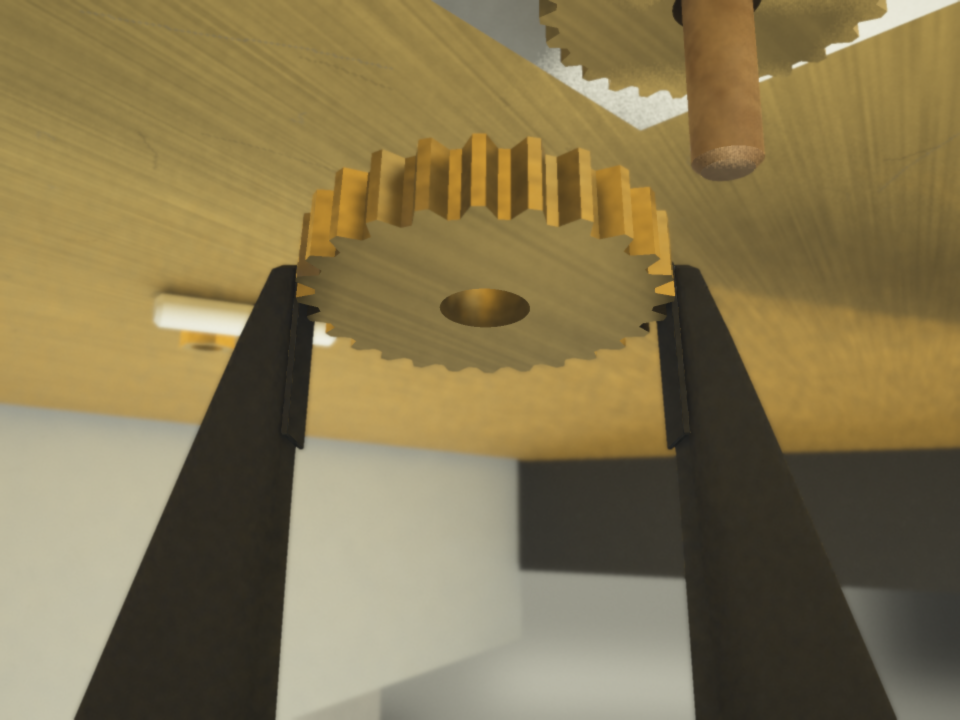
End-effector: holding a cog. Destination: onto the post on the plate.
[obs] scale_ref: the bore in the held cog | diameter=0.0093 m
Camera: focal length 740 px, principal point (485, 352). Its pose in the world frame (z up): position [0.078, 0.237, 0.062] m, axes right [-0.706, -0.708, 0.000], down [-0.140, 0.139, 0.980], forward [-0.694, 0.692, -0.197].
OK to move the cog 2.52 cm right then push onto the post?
Not yet. Swing the cog's tail end 11 degrees farther from the camera, pivoting on its leading end. Then make that move, and push it straight on.

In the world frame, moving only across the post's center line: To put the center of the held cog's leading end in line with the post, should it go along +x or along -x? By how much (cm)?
-x, 1.44 cm

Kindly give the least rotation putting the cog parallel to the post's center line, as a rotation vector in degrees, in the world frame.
[-7, -8, 0]

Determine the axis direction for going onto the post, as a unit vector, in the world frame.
[0.00, 0.00, -1.00]
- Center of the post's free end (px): (728, 170)
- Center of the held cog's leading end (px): (485, 249)
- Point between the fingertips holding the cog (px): (485, 276)
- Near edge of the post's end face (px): (732, 158)
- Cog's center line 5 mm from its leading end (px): (485, 291)
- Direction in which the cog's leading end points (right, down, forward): [0.01, -0.93, 0.37]
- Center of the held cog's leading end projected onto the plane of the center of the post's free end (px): (485, 188)
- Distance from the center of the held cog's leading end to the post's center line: 2.52 cm
